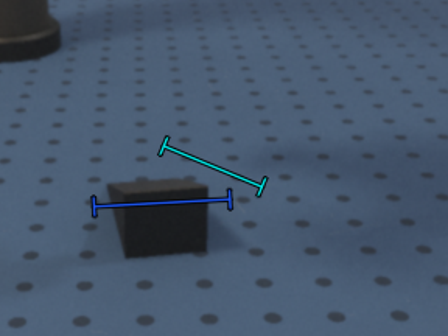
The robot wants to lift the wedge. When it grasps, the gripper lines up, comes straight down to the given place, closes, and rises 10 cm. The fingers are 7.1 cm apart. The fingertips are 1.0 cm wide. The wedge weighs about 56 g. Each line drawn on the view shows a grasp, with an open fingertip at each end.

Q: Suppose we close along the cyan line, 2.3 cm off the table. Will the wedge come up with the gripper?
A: No.
